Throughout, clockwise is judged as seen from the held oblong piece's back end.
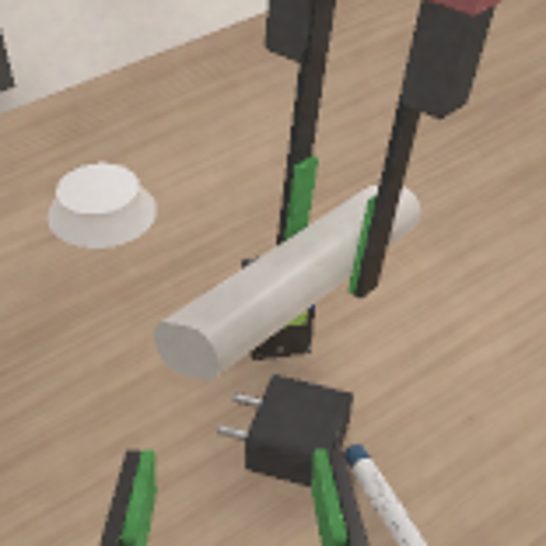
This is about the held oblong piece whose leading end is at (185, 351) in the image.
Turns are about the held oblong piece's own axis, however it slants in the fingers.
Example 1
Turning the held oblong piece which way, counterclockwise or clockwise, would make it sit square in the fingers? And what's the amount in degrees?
Counterclockwise, 19.7°

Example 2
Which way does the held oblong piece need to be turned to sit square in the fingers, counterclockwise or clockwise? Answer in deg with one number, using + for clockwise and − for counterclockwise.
-19.7
